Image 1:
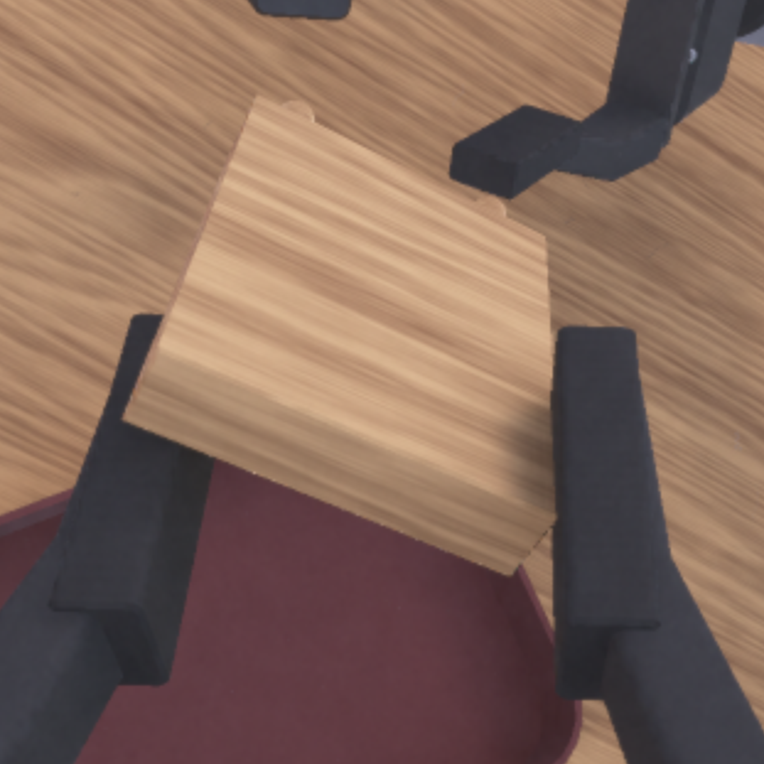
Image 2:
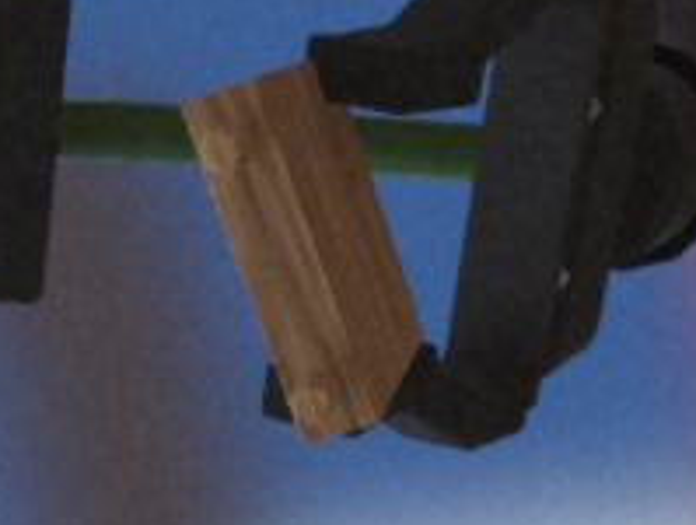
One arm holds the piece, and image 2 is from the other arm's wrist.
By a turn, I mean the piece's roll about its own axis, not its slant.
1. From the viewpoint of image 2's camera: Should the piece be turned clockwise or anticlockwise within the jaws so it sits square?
Clockwise
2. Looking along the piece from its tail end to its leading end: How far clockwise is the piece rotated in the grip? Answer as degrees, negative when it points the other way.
28
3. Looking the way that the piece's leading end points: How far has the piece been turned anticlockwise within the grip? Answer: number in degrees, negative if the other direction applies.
-28
